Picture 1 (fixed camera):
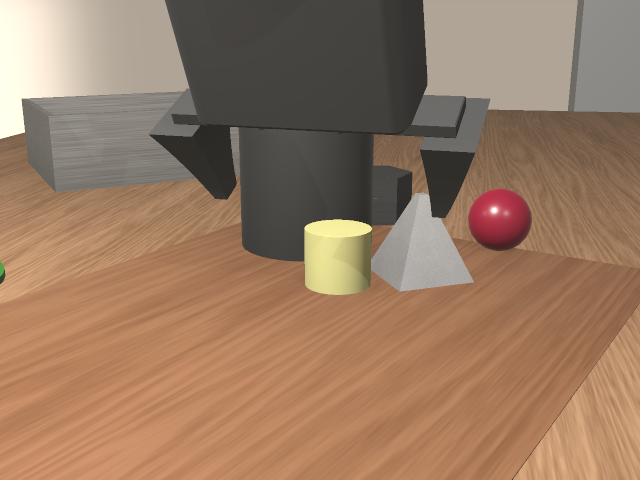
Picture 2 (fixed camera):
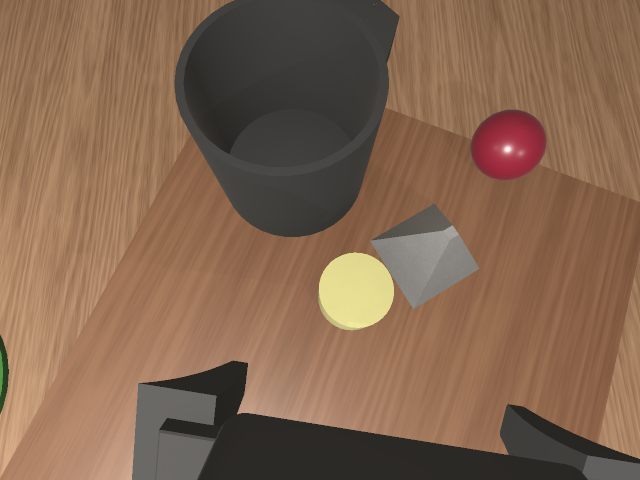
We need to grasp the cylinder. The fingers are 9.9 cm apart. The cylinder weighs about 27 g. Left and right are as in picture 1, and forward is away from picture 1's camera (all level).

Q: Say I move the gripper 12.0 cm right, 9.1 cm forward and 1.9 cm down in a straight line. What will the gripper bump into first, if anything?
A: Nothing
